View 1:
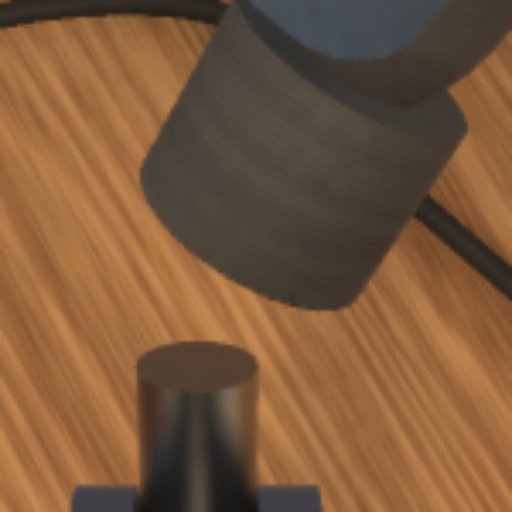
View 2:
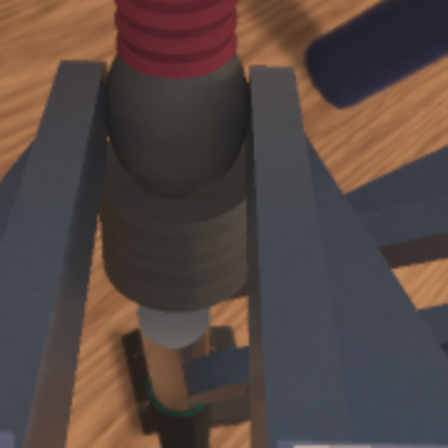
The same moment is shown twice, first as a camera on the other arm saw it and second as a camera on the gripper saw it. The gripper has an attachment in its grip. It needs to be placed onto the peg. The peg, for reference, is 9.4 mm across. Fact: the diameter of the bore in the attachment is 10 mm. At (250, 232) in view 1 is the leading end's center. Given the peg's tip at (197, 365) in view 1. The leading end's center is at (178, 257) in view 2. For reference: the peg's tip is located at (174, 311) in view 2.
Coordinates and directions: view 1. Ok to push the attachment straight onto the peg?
Not yet. Swing the attachment's tail end 28.6 degrees left and 6.7 degrees to the far side, pivoting on its leading end. Shift the attachment 4.0 mm left and 1.5 mm to the far side. Then slide it straight on.
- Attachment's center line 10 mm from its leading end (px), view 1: (320, 116)
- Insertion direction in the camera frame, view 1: [0.00, 0.85, 0.52]
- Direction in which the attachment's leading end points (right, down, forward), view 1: [-0.48, 0.69, 0.54]
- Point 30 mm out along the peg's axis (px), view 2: (168, 250)
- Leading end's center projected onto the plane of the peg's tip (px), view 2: (179, 279)
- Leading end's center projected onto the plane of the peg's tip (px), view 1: (249, 374)
